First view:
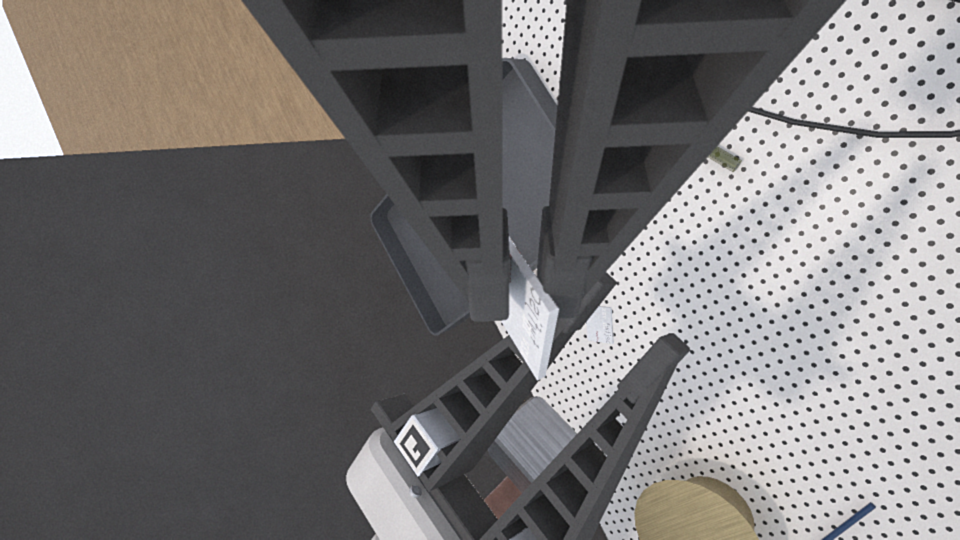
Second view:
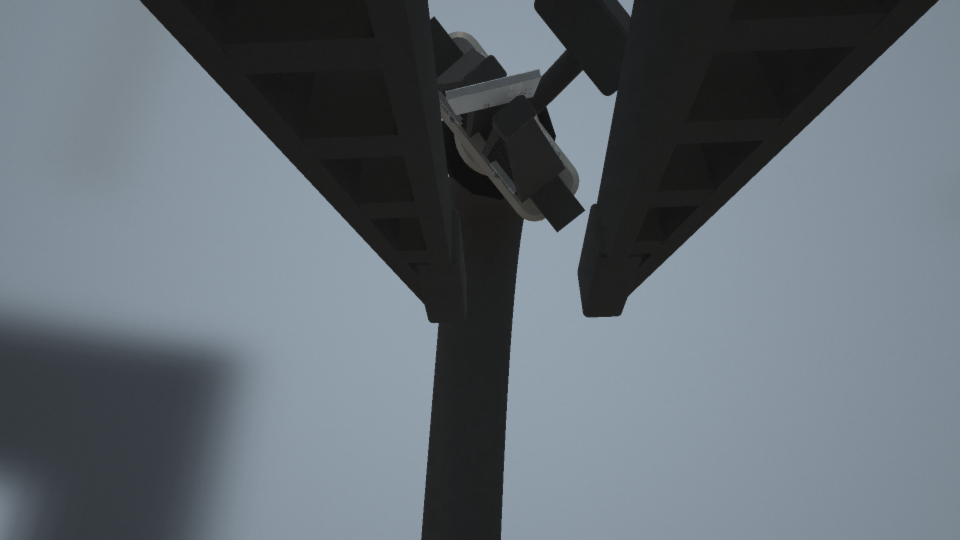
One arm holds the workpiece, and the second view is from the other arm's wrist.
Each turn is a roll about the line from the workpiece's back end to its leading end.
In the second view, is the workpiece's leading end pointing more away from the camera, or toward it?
Toward
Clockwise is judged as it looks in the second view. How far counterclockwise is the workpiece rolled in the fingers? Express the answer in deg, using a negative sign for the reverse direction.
-26
